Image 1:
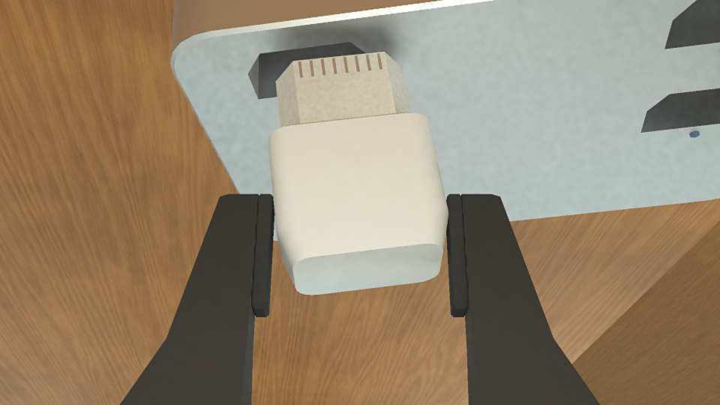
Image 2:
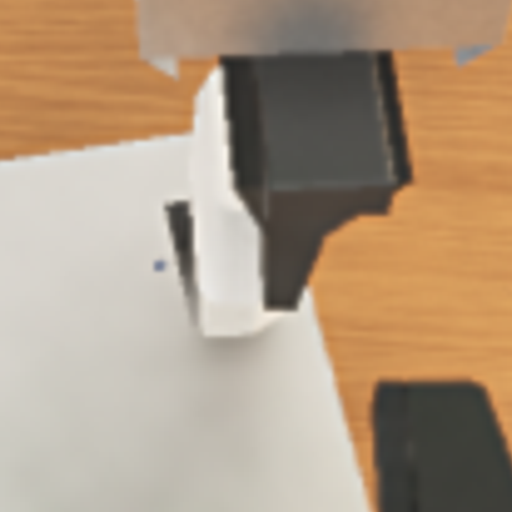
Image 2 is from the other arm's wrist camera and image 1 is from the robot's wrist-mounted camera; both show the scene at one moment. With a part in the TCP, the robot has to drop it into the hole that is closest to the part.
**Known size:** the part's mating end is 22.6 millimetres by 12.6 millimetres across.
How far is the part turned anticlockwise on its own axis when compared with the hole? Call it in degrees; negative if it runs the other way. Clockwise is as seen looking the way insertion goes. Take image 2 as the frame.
-7.8

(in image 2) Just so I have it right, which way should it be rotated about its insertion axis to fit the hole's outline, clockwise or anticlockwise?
Anticlockwise

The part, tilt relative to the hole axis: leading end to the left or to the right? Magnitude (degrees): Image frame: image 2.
Left, 1.8°

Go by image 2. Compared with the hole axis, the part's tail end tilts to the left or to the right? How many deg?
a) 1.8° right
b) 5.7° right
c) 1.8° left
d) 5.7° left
a

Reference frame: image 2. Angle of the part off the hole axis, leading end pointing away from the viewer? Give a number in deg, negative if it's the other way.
4.4

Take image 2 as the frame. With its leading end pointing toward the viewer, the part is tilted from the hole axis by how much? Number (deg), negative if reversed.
-4.4

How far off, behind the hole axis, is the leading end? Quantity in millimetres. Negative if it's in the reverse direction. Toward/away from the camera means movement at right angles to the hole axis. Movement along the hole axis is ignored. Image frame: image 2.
-4.5

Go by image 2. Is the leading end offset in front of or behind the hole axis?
In front
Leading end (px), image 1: (339, 78)
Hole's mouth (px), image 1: (311, 70)
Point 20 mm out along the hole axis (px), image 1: (314, 163)
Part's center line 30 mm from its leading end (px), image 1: (361, 225)
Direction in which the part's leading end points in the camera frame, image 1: [-0.13, -0.86, 0.50]
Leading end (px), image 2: (238, 269)
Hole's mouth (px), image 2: (218, 257)
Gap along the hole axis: 4.0 mm
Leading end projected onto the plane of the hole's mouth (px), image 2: (237, 283)
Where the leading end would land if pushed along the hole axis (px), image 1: (338, 60)

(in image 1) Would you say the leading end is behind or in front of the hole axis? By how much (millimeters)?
In front, 2.7 mm
